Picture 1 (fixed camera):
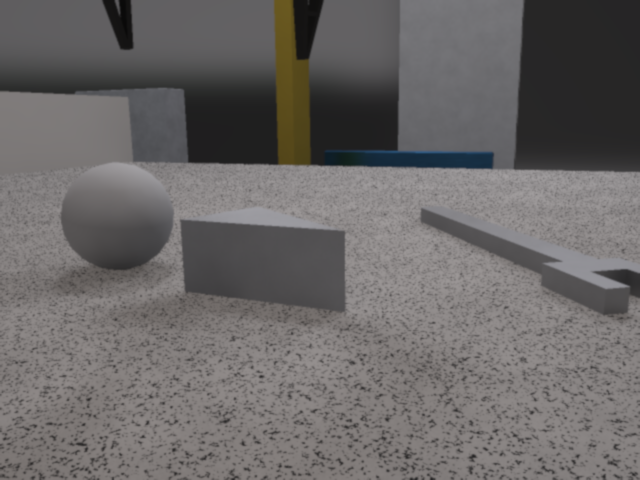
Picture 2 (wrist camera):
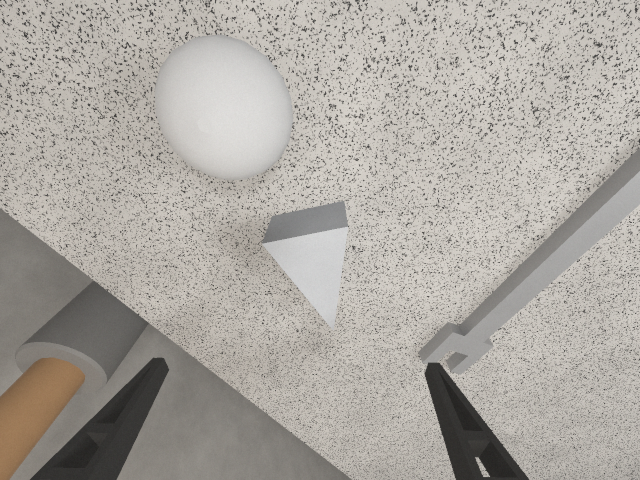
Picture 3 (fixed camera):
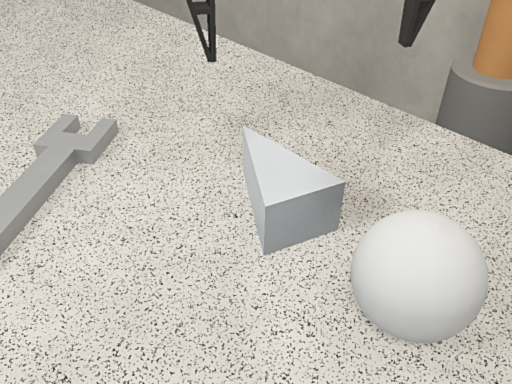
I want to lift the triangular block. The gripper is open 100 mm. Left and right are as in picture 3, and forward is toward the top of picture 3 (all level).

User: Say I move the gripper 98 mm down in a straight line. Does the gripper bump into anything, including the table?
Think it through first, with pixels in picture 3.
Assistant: Path of the gripper's tip: [311, 51] to [298, 200]
Height above the table: 129 mm to 30 mm
Nothing is in the way.
Answer: No.
